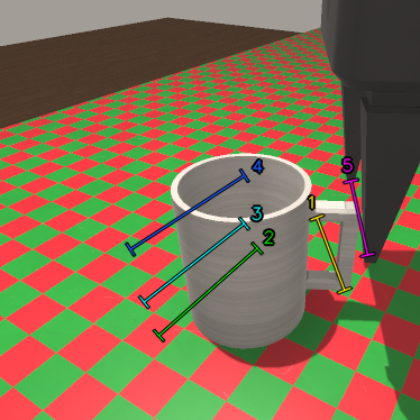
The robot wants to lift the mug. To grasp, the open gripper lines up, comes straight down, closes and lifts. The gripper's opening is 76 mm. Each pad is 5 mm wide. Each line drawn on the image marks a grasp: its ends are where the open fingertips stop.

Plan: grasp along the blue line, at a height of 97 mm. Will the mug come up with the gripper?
No.
